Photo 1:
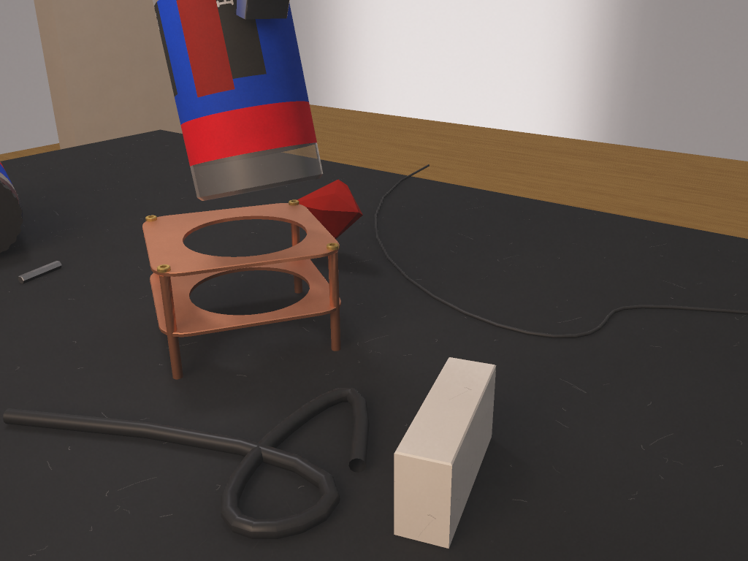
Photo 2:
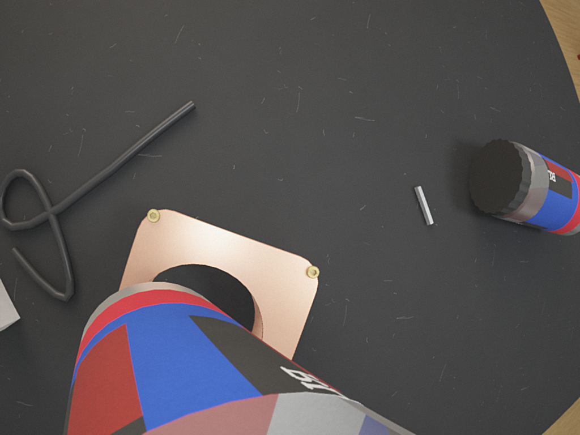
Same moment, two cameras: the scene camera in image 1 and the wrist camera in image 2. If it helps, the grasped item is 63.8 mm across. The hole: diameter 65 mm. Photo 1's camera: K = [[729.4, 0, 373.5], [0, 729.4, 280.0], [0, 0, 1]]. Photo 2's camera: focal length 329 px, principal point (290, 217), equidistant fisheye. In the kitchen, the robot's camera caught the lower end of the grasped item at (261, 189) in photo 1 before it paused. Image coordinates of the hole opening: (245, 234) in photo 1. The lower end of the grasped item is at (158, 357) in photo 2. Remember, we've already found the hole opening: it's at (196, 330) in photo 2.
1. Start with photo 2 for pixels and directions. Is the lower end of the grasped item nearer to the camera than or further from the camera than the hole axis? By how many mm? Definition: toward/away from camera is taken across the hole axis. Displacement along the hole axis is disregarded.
7.8 mm further
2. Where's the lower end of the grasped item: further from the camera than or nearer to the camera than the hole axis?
further
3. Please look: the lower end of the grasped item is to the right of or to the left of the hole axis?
left
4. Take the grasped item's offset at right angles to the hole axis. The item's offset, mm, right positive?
-12.6 mm
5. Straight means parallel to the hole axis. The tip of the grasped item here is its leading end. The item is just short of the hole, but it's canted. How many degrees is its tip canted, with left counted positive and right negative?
+16°
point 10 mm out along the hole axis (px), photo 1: (244, 216)
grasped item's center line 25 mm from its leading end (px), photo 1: (251, 139)
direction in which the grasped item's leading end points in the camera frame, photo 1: [0.18, 0.97, 0.16]
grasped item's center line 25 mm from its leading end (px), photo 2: (169, 385)
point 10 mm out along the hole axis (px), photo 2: (195, 337)
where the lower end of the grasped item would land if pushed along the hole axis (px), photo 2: (167, 336)
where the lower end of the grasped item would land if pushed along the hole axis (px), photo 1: (265, 240)
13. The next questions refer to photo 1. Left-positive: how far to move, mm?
9.9 mm
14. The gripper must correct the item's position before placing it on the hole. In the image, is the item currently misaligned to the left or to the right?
To the right
